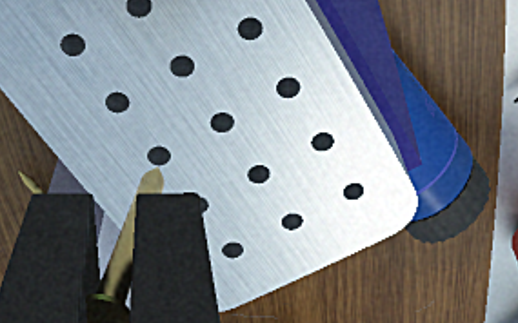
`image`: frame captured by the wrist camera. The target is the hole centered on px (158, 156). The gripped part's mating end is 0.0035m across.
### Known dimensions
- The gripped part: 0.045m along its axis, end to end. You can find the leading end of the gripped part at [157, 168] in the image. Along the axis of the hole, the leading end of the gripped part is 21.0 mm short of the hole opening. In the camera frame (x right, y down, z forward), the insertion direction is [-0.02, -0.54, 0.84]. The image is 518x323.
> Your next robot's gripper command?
Swing the gripped part's back end 7 degrees right and 12 degrees to the far side, pivoting on its leading end. Shift the gripped part 12.0 mm to the far side. Then push it straight in.
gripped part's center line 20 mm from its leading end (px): [136, 226]
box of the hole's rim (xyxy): [147, 146, 170, 165]
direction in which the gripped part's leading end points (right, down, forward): [0.10, -0.34, 0.93]
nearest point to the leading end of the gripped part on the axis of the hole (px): [157, 229]
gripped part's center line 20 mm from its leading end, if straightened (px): [155, 254]
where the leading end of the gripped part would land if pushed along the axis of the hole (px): [159, 98]
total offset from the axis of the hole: 12.0 mm
